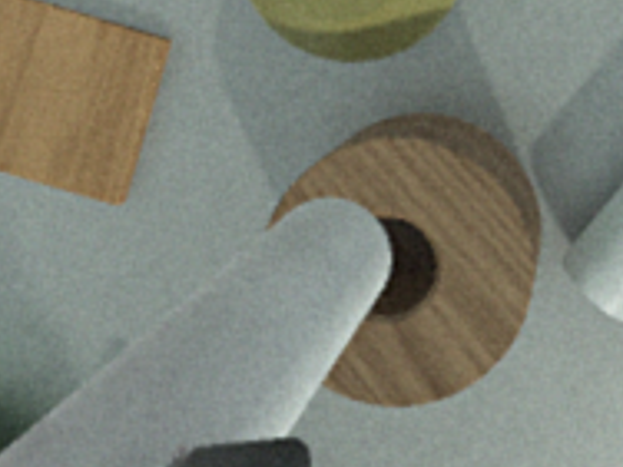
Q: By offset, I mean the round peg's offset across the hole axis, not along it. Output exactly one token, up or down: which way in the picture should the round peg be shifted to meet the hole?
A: down
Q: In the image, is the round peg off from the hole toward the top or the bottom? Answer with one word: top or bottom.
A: top
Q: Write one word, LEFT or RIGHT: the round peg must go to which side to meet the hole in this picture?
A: RIGHT
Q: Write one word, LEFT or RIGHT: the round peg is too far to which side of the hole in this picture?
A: LEFT
